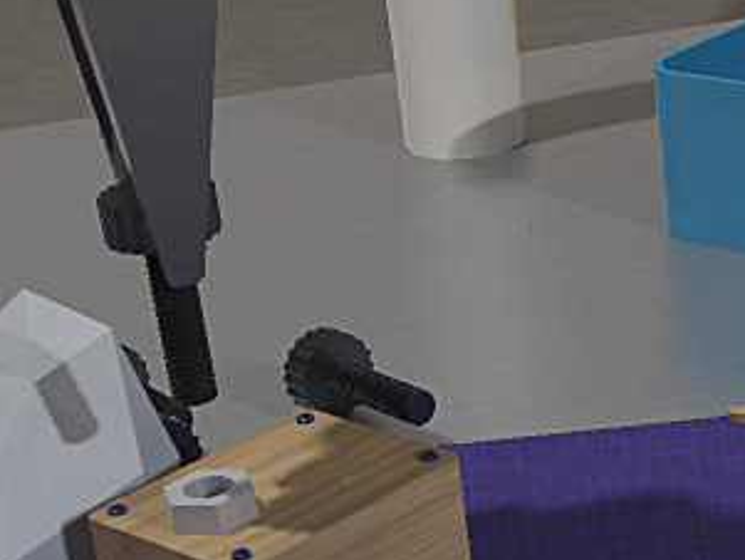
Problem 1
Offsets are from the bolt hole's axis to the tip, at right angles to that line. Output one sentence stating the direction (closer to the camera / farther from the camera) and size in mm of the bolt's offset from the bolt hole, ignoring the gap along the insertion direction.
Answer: The bolt is 5 mm closer to the camera.
